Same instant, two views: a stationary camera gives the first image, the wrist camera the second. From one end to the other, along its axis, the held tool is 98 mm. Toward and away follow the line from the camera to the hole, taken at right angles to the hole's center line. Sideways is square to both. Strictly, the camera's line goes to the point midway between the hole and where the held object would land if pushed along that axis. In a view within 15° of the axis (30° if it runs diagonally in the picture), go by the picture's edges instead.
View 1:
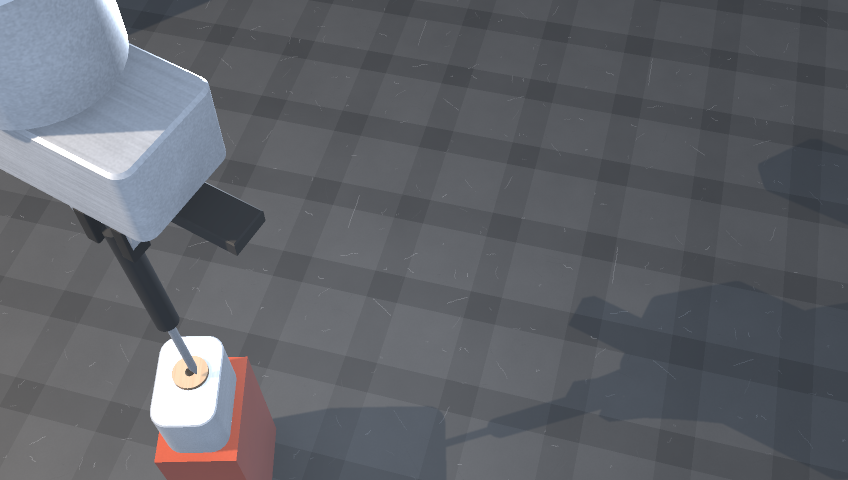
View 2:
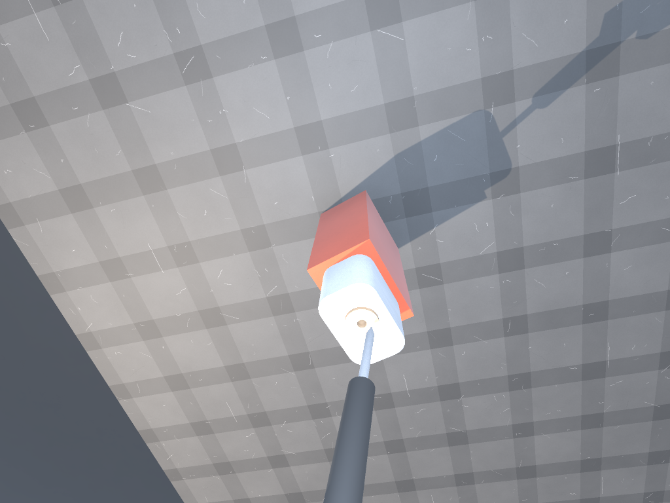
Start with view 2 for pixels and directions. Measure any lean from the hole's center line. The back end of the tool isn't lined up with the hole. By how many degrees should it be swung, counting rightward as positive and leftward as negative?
+7°

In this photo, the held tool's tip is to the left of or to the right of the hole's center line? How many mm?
right, 4.2 mm

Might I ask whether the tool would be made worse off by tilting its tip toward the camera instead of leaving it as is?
No

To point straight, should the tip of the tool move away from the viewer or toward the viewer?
toward
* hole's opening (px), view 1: (189, 371)
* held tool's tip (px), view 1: (196, 373)
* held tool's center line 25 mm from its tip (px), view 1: (178, 340)
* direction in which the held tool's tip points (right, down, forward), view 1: [0.11, 0.64, 0.76]
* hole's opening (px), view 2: (361, 323)
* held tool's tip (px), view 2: (371, 327)
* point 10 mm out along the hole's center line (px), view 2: (362, 337)
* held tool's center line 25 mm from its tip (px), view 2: (365, 363)
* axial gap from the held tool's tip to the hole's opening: 2.3 mm
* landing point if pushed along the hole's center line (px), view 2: (371, 324)
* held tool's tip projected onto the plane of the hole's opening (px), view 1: (197, 376)
